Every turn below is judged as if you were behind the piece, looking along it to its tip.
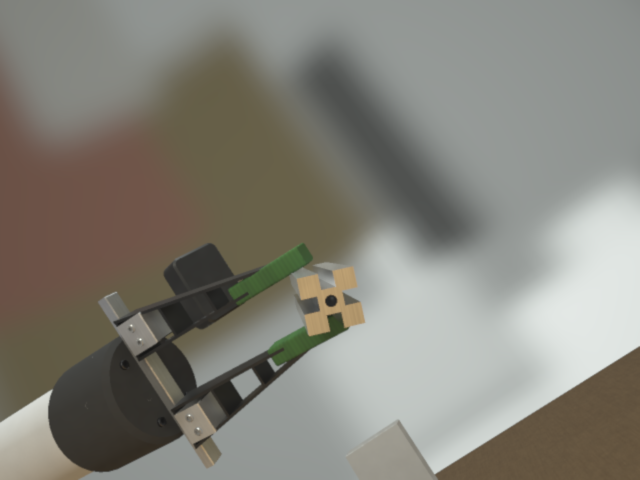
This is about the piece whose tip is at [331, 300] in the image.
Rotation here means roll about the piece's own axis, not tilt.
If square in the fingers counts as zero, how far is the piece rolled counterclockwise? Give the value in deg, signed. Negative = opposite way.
20.2
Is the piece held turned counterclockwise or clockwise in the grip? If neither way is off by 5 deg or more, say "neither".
Counterclockwise
